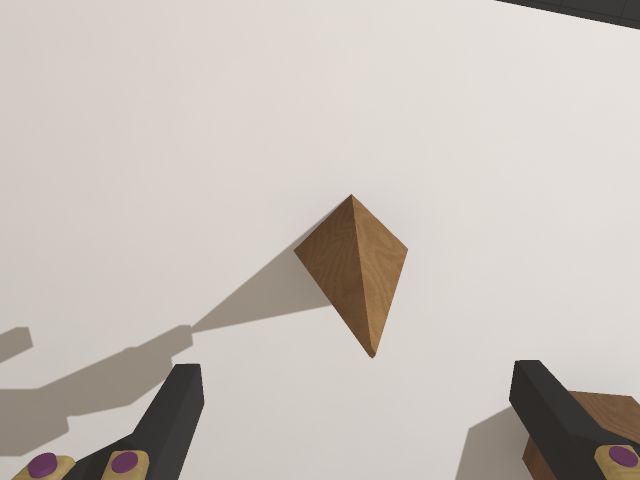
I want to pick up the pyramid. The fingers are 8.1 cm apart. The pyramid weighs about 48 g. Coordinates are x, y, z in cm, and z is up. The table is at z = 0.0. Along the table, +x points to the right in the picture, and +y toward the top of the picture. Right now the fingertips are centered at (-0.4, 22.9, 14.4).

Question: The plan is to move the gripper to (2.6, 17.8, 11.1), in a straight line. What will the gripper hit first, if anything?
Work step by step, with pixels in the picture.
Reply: Path of the gripper's tip: (357, 382) to (425, 441)
Height above the table: 14.4 cm to 11.1 cm
Nothing is in the way.
Answer: Nothing
